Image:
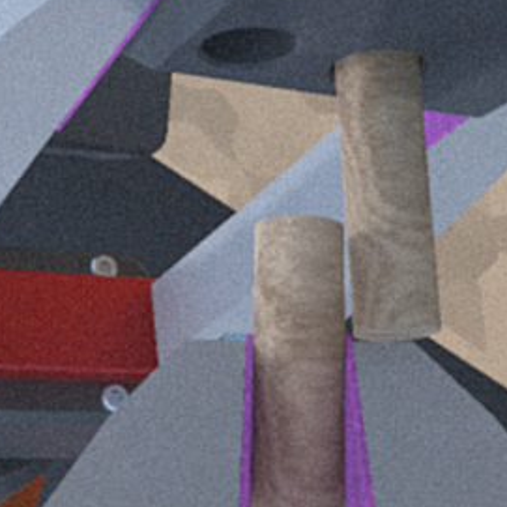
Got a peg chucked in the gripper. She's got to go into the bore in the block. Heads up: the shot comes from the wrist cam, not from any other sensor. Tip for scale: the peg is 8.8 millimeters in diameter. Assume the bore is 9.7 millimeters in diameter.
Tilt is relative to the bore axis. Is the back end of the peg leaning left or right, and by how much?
Left, 3.7°
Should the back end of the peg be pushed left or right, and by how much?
Right, 3.7°
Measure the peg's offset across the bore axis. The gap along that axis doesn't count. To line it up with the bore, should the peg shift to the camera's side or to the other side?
the camera's side
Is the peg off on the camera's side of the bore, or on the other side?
the other side
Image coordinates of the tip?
(299, 227)
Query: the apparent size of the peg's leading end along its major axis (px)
90
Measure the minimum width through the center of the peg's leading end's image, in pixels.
24
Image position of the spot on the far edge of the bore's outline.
(251, 67)
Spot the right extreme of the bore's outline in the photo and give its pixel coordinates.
(297, 46)
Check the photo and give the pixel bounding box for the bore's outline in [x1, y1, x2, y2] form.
[200, 29, 297, 68]
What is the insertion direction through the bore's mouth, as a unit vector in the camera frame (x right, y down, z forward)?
[-0.06, -0.98, 0.21]
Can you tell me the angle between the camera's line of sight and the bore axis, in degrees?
67.0
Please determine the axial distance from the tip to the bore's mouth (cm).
1.80
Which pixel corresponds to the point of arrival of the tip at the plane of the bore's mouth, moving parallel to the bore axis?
(288, 55)
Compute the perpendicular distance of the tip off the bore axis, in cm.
0.44
